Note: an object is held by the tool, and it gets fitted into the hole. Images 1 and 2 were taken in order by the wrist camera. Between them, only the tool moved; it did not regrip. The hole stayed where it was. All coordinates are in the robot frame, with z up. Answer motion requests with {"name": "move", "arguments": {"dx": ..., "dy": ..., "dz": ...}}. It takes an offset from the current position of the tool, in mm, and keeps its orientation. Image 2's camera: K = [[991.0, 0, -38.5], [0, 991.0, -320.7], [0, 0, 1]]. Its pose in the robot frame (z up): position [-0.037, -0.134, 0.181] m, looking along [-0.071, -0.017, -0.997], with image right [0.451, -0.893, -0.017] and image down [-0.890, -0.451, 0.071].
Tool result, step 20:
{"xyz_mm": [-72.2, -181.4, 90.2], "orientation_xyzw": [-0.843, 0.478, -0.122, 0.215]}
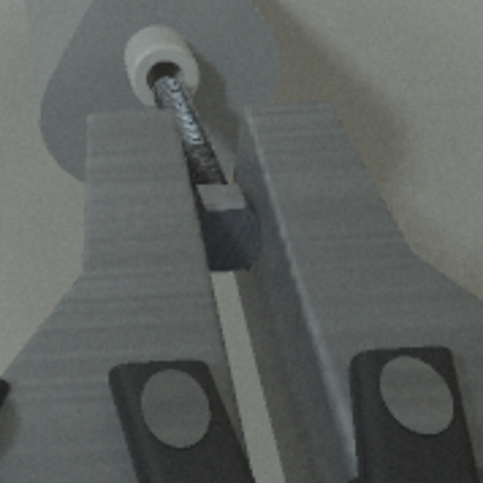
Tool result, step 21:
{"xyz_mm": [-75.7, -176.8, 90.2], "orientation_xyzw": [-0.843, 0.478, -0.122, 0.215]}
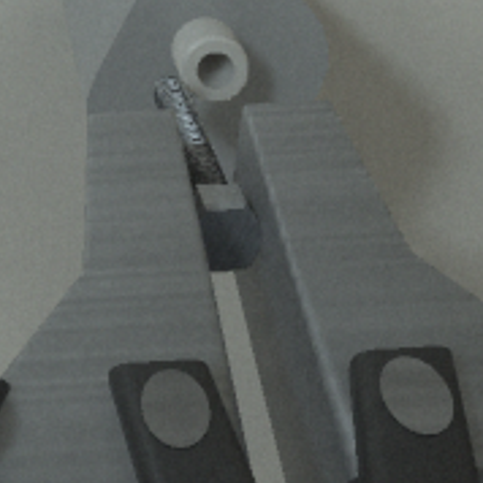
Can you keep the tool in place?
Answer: {"name": "move", "arguments": {"dx": 0.0, "dy": 0.0, "dz": 0.0}}
